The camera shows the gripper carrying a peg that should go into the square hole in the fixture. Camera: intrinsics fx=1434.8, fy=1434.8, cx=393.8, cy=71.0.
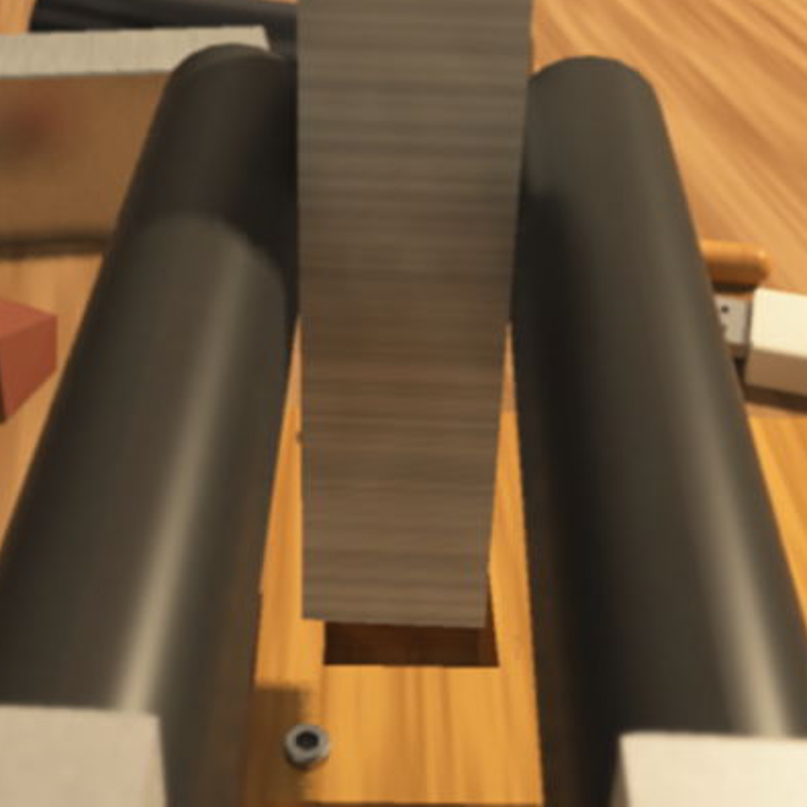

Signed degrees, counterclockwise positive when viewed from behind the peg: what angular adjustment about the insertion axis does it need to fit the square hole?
+2
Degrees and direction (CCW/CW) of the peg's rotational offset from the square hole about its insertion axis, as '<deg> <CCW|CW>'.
2 CW
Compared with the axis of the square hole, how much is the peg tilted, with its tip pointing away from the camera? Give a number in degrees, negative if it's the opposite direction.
5
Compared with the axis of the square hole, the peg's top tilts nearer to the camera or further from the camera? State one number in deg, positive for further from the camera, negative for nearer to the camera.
-5
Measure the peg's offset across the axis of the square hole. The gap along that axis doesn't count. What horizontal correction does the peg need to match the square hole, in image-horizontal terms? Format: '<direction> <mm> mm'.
right 1.6 mm
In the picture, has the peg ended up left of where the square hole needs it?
Yes
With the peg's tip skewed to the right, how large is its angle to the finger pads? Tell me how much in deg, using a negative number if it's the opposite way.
0
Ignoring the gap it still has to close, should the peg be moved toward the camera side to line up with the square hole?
No
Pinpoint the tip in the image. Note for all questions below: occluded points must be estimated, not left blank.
[395, 553]
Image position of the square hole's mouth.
[408, 601]
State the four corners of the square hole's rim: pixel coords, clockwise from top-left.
[326, 541], [486, 544], [499, 668], [321, 665]
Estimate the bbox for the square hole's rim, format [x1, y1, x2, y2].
[321, 541, 499, 668]
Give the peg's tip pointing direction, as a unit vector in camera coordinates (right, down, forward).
[-0.03, 0.88, 0.47]
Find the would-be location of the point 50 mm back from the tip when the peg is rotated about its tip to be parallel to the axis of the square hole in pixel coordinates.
[419, 74]
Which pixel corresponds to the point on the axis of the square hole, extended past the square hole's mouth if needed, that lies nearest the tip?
[415, 477]
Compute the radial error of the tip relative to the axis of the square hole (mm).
11.5 mm
